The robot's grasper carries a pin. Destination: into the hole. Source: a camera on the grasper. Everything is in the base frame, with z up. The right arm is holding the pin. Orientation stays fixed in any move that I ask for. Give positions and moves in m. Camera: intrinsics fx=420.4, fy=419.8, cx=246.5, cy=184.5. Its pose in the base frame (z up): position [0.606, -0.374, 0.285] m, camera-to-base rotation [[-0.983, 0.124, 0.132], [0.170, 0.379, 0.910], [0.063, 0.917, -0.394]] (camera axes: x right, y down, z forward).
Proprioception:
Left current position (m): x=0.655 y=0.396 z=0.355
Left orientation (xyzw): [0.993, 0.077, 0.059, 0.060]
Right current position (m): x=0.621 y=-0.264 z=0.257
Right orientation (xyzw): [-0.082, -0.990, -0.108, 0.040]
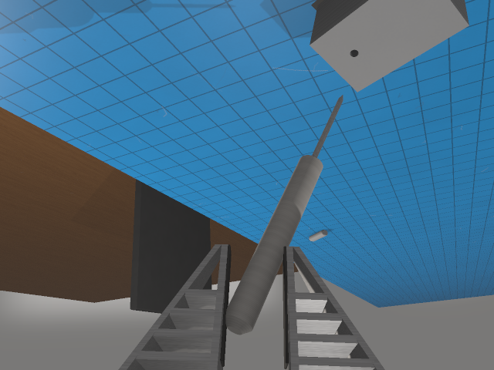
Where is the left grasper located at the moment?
x=0.655 y=0.396 z=0.355
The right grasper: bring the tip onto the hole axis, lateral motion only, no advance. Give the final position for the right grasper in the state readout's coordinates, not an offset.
x=0.618 y=-0.264 z=0.258
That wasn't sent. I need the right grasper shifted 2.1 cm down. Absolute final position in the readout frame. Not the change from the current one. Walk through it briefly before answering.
Now at x=0.621 y=-0.264 z=0.257
Move by x=0.000 y=0.000 z=-0.021
x: 0.621 + 0.000 = 0.621
y: -0.264 + 0.000 = -0.264
z: 0.257 - 0.021 = 0.236
Answer: x=0.621 y=-0.264 z=0.236
